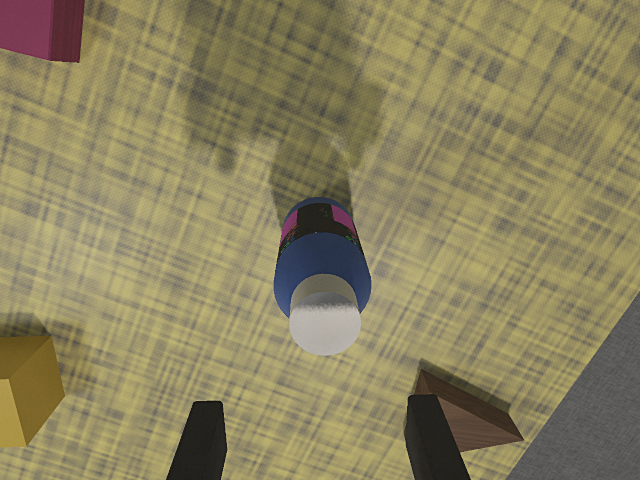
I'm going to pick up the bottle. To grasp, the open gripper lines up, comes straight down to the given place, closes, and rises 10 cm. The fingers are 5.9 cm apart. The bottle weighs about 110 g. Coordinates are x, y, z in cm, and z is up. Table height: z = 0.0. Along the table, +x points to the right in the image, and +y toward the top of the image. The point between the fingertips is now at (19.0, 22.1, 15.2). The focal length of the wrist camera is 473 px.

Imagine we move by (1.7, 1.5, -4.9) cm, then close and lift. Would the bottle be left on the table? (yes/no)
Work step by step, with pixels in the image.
Open fingertips: (285, 311) and (426, 308)
Their height above the table: 10.3 cm
Way in: clear.
The fingers overlap it by 1.4 cm from their tips.
Width at the pads: 2.9 cm
Once gripped, the pads press on it head-on.
Weight: about 110 g
Center of mass: (320, 262), 0.2 cm horizontally from the middle of where it's gripped
The pads can hold that.
Answer: no
